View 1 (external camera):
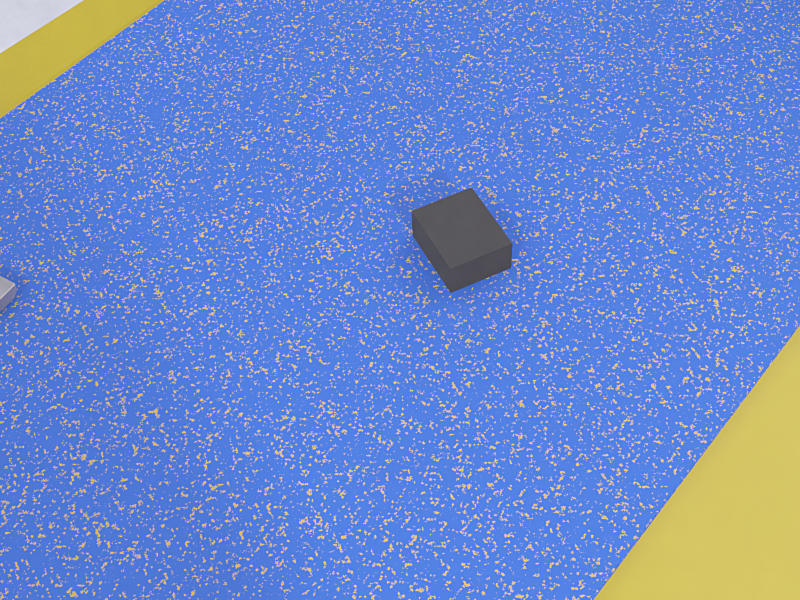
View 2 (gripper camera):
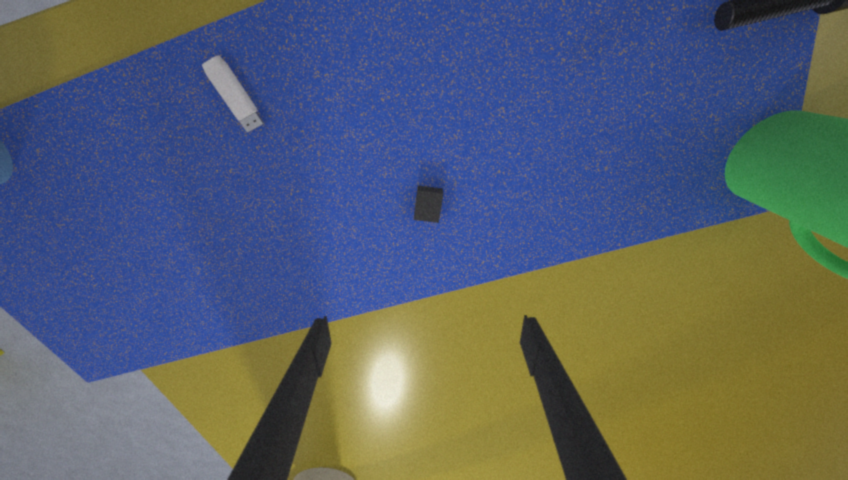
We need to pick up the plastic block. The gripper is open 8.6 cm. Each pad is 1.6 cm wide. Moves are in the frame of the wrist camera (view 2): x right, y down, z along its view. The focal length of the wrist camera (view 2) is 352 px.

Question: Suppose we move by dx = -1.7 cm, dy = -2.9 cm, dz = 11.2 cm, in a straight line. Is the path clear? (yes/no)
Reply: yes
